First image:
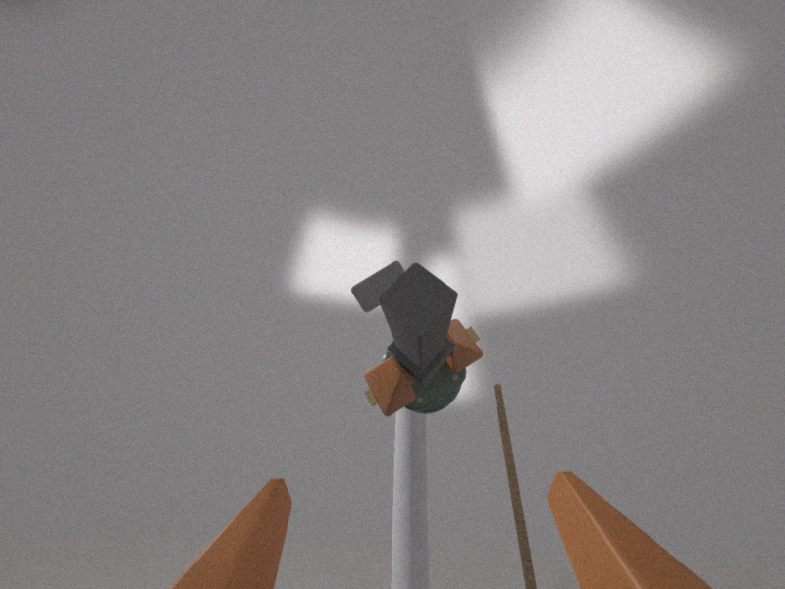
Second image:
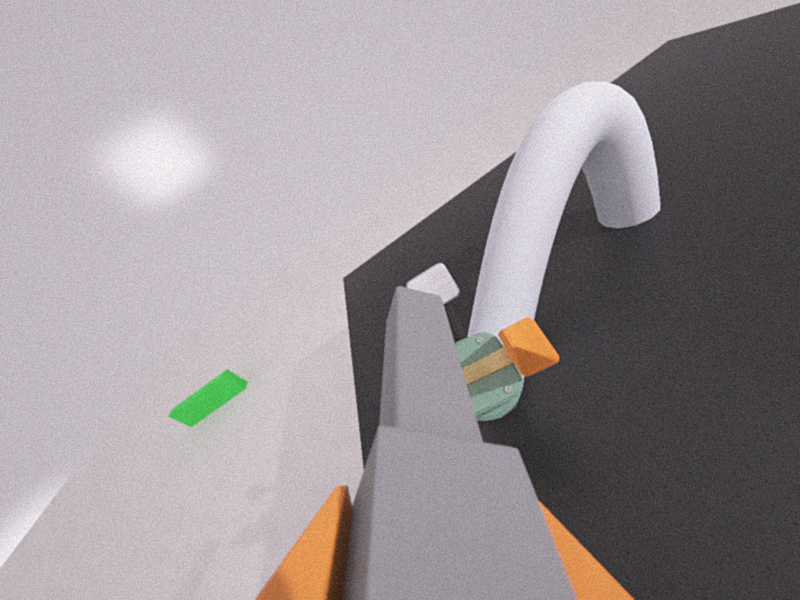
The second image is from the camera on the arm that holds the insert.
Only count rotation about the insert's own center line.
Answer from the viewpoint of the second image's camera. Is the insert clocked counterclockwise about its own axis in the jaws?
no

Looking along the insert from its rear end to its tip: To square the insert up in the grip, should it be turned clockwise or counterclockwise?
counterclockwise

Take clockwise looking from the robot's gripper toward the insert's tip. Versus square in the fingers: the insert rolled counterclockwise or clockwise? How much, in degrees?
clockwise, 17 deg
